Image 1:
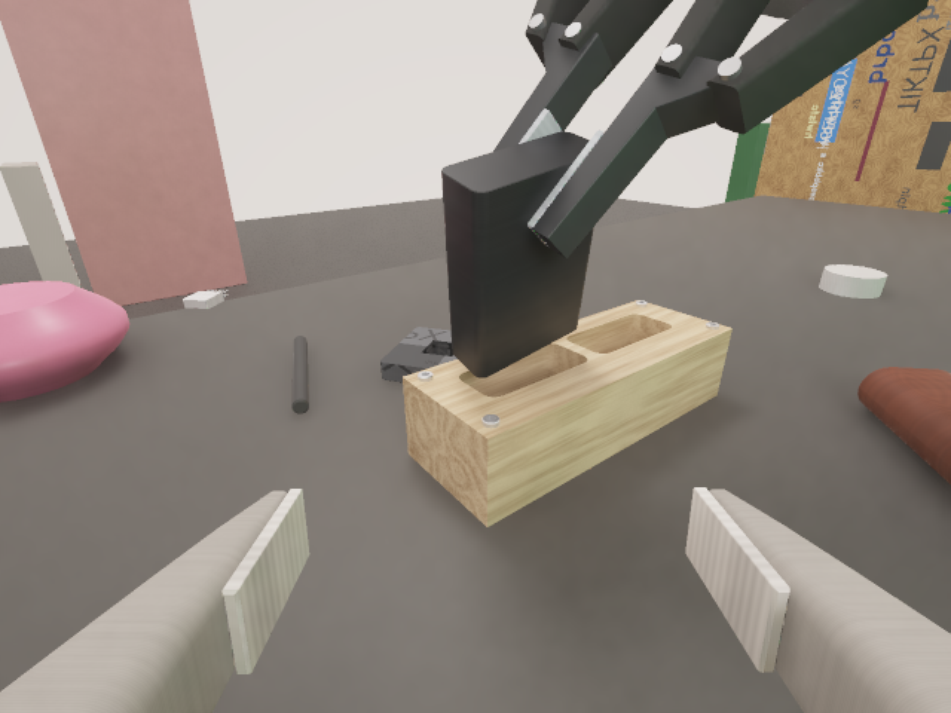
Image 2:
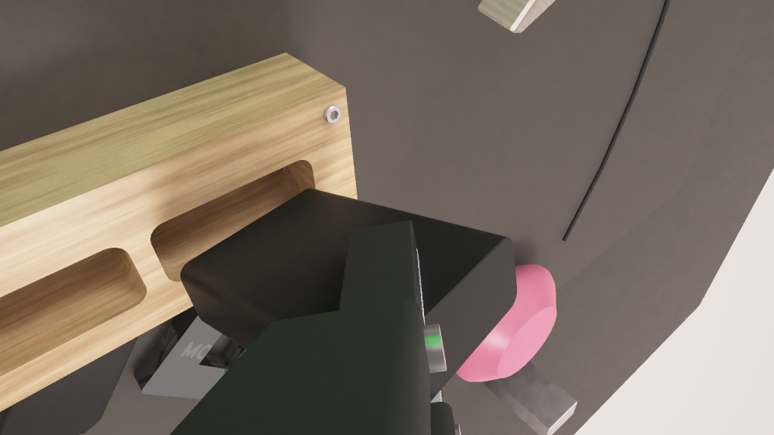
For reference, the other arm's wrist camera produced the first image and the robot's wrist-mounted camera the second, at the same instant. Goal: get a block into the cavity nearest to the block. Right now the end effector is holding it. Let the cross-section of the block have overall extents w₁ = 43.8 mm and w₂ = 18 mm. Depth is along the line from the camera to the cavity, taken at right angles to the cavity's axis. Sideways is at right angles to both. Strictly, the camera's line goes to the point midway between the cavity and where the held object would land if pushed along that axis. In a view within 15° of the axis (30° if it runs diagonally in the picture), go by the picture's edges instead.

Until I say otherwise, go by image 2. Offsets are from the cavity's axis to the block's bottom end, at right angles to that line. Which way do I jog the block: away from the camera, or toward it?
toward

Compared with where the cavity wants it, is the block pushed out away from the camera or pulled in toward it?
Pushed out

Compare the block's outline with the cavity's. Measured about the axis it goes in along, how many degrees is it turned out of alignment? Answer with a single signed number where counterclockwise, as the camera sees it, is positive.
-2 degrees

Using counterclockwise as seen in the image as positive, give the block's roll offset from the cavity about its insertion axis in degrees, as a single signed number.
-2

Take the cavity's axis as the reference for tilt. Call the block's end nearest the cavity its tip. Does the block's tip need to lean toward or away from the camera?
It needs to lean toward the camera.

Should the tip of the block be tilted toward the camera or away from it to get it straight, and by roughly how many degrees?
Toward the camera, 10°

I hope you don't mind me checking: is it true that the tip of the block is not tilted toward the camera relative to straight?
Yes

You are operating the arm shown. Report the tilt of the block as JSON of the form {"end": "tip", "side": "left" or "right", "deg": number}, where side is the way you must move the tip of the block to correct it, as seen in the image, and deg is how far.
{"end": "tip", "side": "right", "deg": 15}
